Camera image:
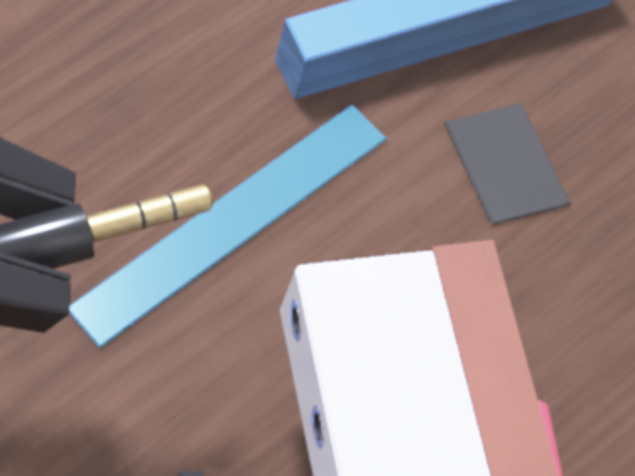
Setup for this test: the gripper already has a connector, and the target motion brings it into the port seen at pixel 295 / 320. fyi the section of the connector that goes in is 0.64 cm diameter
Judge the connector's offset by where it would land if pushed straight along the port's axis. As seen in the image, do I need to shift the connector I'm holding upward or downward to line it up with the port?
downward
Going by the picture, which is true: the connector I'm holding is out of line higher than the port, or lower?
higher
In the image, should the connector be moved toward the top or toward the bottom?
Bottom
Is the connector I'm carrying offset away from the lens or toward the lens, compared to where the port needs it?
It's offset toward the lens.
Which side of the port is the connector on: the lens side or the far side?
the lens side
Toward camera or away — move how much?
9.9 mm away from the camera.
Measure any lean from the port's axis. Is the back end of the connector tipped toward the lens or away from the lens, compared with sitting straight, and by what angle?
Toward the lens, 4°
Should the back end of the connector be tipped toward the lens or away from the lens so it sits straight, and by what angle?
Away from the lens, 4°
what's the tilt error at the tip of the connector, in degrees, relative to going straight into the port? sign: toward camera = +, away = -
-4°
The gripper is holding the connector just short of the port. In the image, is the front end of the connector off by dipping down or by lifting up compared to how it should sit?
up
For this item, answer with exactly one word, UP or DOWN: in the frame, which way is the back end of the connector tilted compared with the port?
DOWN
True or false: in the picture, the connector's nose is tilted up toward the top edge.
True
